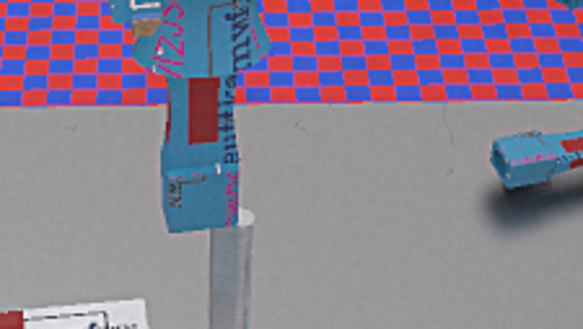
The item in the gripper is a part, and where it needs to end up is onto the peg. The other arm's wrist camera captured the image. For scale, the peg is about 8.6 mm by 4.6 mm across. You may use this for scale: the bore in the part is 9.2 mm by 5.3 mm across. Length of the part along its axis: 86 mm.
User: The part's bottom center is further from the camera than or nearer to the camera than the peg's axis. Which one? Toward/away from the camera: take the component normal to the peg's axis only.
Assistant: nearer

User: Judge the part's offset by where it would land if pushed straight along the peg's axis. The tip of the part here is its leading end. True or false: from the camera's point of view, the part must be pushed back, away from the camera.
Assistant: True

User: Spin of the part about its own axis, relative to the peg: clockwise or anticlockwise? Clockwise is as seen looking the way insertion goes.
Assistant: anticlockwise

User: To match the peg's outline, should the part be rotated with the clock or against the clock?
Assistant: with

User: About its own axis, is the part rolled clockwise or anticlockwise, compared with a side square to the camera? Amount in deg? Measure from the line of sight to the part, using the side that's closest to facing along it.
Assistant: anticlockwise, 11°

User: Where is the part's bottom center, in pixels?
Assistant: x=199, y=214

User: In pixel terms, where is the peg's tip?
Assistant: x=232, y=214

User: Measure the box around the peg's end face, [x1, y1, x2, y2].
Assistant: [209, 203, 254, 226]

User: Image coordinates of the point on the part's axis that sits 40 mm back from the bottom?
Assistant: x=201, y=35

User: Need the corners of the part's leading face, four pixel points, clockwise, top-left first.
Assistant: x=161, y=202, x=229, y=194, x=238, y=226, x=168, y=235

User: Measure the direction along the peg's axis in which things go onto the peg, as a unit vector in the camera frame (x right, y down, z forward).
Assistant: [0.03, 0.69, 0.72]

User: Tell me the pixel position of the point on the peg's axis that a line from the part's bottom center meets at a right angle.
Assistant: x=232, y=205

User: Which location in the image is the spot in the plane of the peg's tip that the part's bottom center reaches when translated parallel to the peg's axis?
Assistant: x=199, y=224

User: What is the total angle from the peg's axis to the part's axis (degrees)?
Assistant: 0°
